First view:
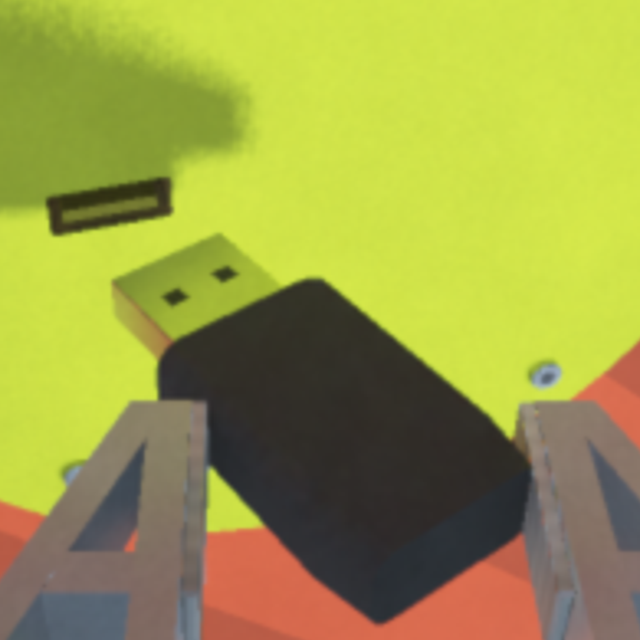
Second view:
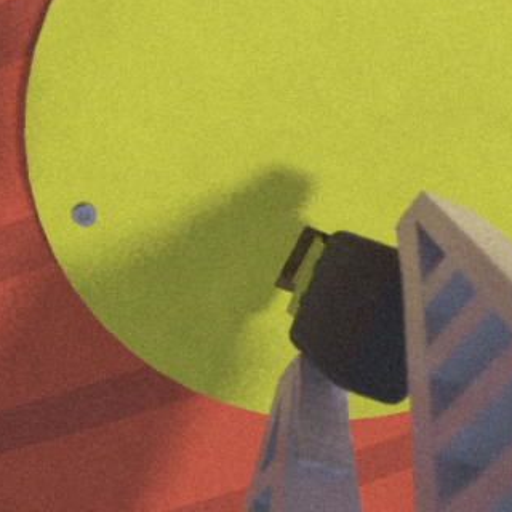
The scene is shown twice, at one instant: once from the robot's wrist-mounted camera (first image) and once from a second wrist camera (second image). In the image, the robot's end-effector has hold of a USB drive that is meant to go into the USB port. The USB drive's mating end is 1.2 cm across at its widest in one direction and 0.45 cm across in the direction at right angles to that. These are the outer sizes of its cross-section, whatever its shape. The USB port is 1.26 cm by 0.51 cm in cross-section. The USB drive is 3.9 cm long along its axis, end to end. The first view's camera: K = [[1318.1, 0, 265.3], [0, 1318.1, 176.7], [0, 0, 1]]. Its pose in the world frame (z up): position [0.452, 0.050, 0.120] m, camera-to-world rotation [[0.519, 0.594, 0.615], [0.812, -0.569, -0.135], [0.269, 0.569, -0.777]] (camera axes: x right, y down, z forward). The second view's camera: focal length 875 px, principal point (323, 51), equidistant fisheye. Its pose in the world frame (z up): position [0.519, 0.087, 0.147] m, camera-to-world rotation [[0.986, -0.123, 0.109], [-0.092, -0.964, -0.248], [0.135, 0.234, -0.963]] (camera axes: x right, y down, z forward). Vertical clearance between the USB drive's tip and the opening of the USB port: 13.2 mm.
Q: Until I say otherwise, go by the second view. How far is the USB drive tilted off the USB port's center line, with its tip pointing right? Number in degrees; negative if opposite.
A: -11
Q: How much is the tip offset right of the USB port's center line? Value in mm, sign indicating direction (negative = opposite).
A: 0.8
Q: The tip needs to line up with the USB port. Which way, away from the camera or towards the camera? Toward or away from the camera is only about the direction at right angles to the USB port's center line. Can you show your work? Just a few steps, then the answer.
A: The second view: tip at (313, 281), USB port at (302, 261)
The first view: tip at (167, 272), USB port at (110, 206)
Let g be the gap along the axis, d the offset away from the second view's camera, and s the offset to the right in the second view
s ≈ 0.8 mm
In the second view it looks 3.4 mm out along the axis: 0.47 g + 0.88 d = 3.4
In the first view it looks 3.2 mm across the axis (right is positive): -0.87 d + 0.5 s = 3.2
Solving: g = 13.3 mm, d = -3.2 mm
So: Away
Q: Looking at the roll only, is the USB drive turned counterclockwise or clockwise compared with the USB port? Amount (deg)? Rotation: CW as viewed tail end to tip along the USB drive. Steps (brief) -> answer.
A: Across its tip, its midline runs from (298, 316) to (327, 245)
Matched to the USB port, that would run from (298, 316) to (327, 245)
So it's rolled about 0°
So: 0°
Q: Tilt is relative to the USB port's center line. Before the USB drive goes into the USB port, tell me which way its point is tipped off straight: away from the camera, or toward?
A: Away
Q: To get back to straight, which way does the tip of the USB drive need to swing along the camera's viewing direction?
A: Toward the camera
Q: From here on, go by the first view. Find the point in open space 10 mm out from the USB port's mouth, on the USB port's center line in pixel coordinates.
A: (129, 268)
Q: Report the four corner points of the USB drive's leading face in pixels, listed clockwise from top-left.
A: (108, 278), (220, 229), (221, 267), (113, 317)
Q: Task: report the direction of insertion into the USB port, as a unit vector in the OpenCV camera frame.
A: [-0.27, -0.57, 0.78]
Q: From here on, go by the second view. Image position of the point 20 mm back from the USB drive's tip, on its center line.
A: (350, 304)
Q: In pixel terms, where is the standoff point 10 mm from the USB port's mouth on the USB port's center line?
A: (310, 289)
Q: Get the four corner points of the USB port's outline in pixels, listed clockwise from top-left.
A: (305, 224), (332, 235), (300, 296), (273, 286)
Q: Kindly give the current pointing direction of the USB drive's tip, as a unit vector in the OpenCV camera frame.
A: [-0.26, 0.10, 0.96]
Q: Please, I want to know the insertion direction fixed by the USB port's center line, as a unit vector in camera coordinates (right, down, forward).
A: [-0.14, -0.23, 0.96]
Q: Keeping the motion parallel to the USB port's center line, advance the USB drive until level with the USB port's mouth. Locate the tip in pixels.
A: (303, 243)
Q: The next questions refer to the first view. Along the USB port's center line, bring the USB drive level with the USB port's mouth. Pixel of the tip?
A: (139, 190)
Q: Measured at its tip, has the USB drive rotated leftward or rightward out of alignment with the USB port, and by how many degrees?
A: Leftward, 20°
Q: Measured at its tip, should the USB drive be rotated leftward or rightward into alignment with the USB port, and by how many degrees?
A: Rightward, 20°
